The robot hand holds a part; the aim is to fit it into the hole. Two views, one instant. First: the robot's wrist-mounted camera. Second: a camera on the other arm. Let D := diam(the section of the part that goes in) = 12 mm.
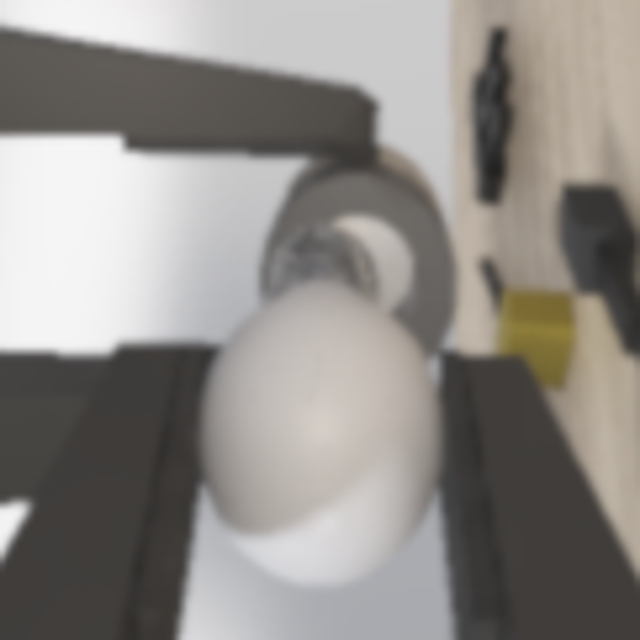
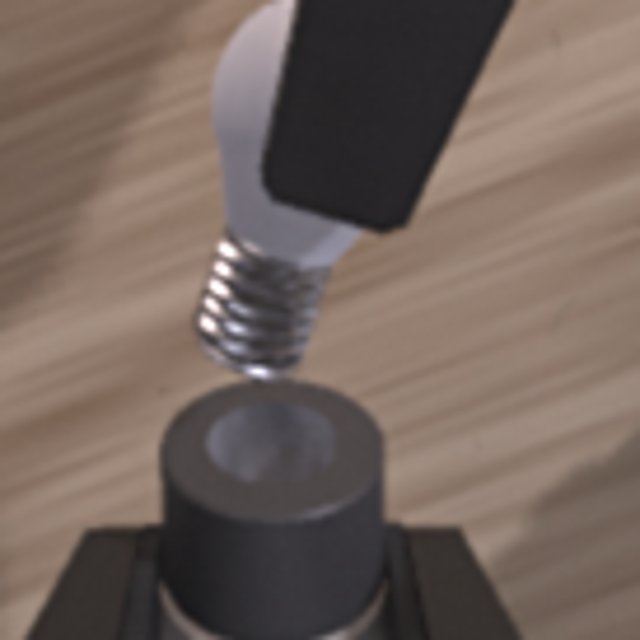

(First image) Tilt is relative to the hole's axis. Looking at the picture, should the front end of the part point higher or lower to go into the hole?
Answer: lower

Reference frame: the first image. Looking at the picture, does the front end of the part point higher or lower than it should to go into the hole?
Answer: higher

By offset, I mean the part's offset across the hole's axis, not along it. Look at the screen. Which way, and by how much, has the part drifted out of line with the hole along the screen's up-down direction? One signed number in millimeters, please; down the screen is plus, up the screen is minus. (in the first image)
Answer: -3 mm

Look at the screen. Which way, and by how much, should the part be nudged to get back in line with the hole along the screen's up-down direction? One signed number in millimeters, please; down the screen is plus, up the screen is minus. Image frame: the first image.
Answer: +3 mm
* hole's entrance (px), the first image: x=358, y=280
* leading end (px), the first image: x=323, y=275
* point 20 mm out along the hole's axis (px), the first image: x=356, y=322
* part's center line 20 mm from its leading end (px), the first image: x=321, y=389
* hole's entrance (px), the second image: x=273, y=440
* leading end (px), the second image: x=246, y=346
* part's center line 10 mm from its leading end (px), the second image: x=276, y=253
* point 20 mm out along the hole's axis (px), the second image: x=273, y=254
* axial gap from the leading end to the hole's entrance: 12 mm
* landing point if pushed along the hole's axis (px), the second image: x=246, y=464
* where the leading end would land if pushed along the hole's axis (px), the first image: x=327, y=253
